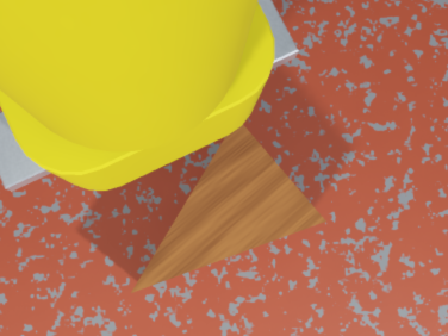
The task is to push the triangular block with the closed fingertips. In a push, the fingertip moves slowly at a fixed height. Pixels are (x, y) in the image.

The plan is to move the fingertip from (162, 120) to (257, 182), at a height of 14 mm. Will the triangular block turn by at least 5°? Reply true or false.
true
